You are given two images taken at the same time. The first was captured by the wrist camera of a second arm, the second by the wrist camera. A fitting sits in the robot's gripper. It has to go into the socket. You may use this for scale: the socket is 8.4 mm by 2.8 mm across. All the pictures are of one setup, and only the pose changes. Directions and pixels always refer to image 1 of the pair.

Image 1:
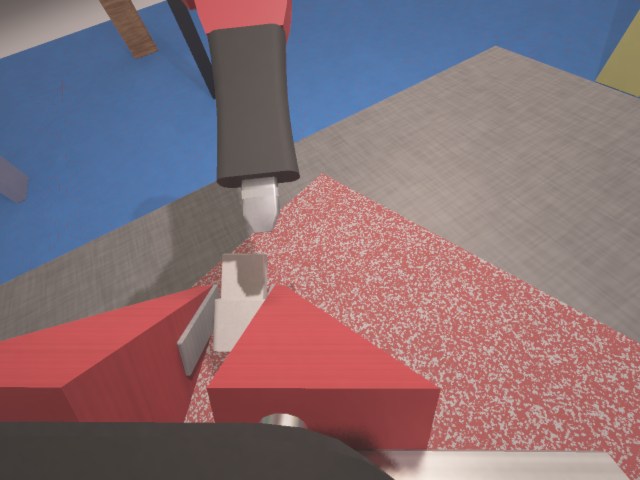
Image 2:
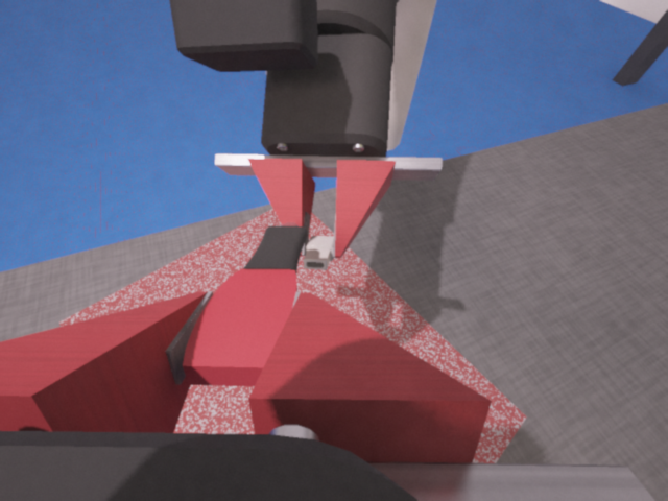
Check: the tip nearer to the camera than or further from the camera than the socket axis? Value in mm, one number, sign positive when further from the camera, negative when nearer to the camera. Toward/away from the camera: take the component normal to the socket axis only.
-22.3
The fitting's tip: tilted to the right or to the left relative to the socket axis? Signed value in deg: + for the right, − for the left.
5
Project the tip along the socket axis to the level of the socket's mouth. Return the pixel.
(263, 247)
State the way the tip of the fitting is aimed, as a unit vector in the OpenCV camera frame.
[0.11, 0.99, -0.13]

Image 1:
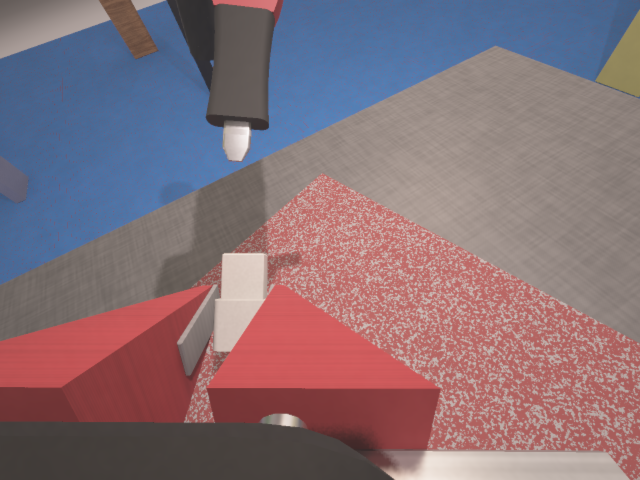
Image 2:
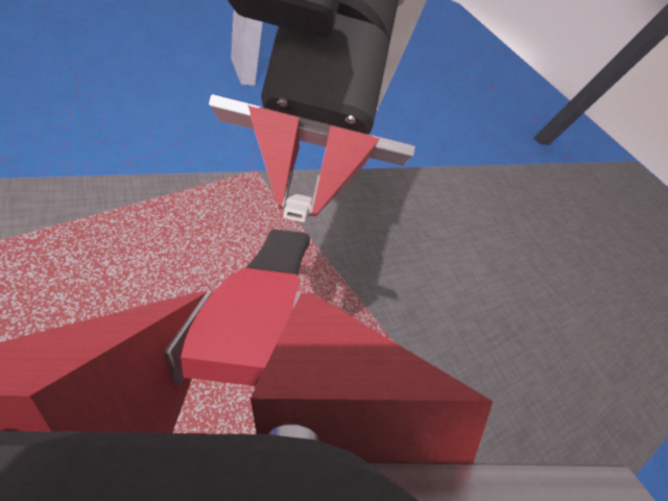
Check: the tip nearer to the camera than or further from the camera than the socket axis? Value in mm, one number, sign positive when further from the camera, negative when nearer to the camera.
-2.0
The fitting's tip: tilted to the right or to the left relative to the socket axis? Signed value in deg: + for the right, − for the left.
-2
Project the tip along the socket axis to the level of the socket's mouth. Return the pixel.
(232, 253)
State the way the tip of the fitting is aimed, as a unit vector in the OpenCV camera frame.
[-0.03, 0.99, -0.11]
